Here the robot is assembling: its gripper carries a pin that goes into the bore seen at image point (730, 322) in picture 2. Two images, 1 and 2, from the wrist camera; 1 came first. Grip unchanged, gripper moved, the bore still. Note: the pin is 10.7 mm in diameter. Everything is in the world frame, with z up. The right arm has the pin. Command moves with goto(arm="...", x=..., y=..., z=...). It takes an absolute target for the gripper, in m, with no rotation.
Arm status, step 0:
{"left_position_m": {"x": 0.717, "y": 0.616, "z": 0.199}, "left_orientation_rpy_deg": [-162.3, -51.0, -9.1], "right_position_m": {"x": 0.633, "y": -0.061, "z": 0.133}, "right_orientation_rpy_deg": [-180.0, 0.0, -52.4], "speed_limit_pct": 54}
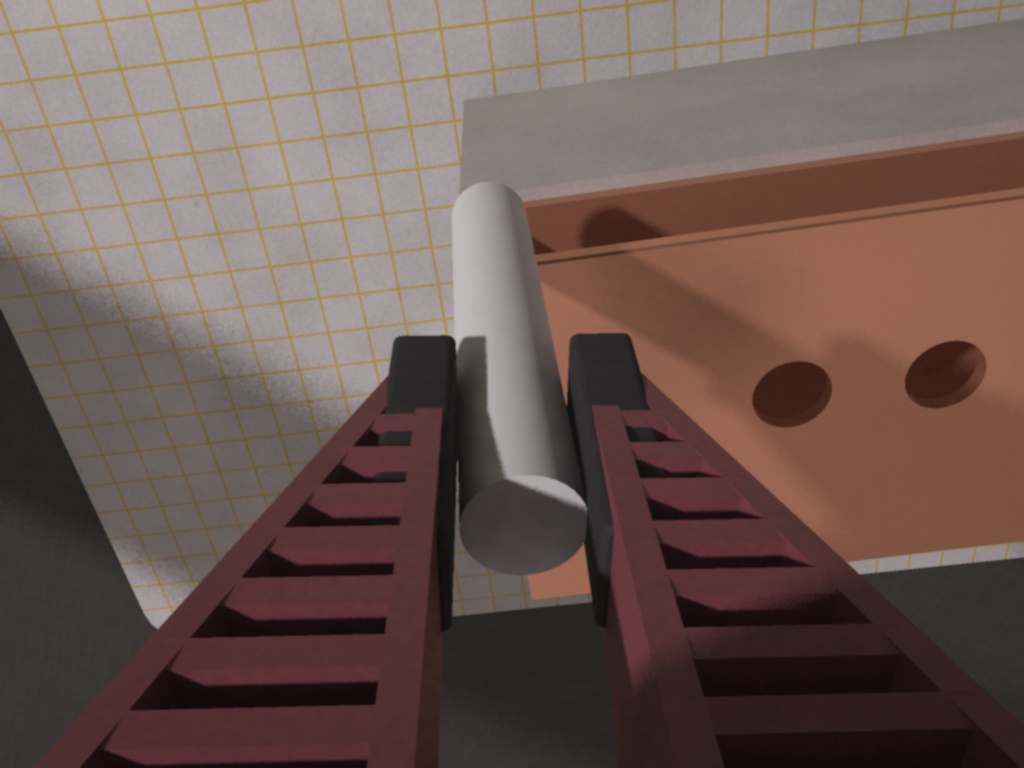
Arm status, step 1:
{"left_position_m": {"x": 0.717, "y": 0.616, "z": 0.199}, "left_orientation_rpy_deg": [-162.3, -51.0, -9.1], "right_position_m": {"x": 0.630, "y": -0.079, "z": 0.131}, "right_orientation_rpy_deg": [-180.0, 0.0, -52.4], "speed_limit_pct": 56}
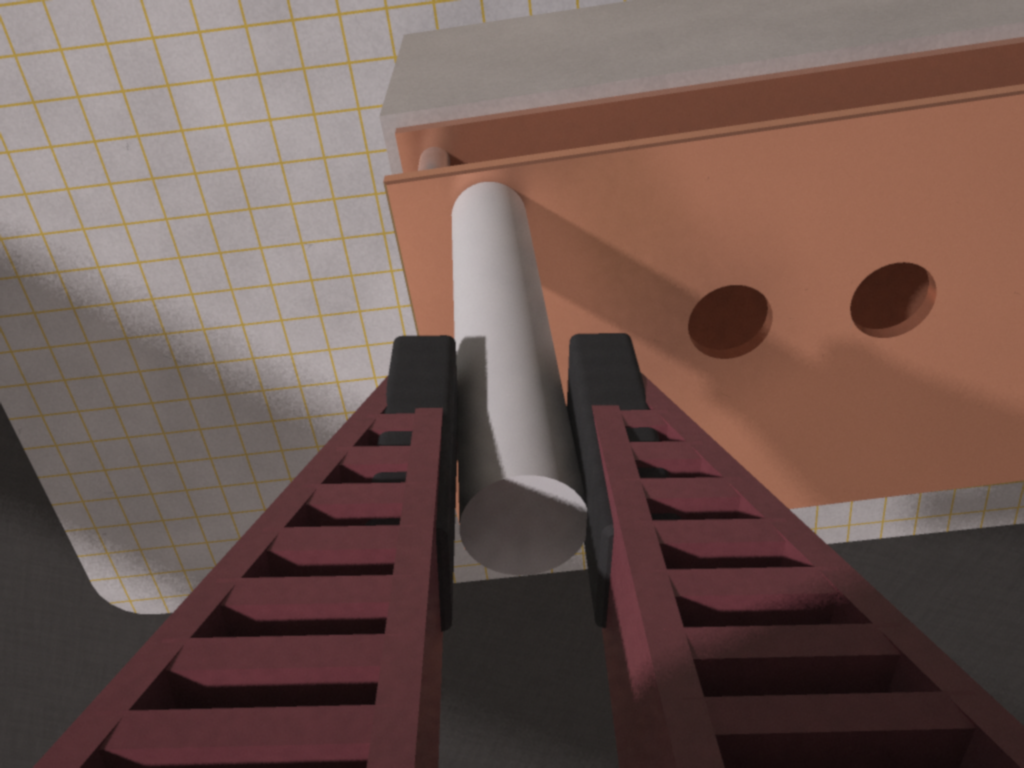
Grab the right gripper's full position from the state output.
{"x": 0.630, "y": -0.079, "z": 0.131}
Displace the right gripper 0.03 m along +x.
goto(arm="right", x=0.660, y=-0.079, z=0.131)
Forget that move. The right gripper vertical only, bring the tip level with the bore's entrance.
goto(arm="right", x=0.630, y=-0.079, z=0.131)
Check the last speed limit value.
56%
